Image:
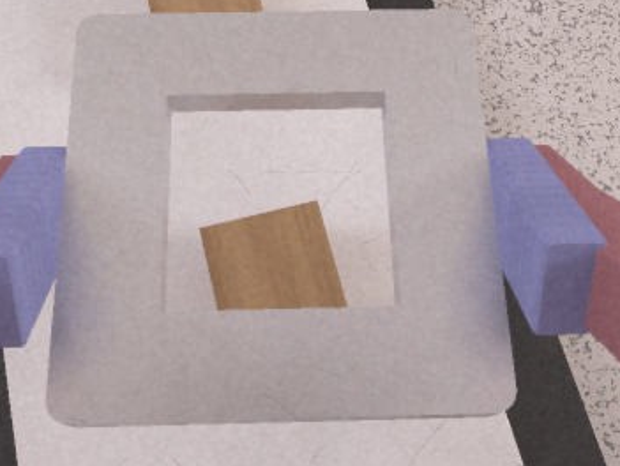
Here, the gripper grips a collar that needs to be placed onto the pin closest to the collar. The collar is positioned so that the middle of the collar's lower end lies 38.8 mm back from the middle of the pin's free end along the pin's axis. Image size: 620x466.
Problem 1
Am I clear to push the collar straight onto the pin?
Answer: Not yet. Turn the collar 13 degrees anticlockwise, as seen from its back end. Then slide it straight on.
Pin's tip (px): (273, 271)
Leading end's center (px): (278, 208)
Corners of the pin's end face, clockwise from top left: (199, 228), (317, 199), (350, 315), (225, 347)
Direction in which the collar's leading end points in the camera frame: [-0.01, 0.37, 0.93]
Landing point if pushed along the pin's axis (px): (279, 273)
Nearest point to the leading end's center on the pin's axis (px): (270, 206)
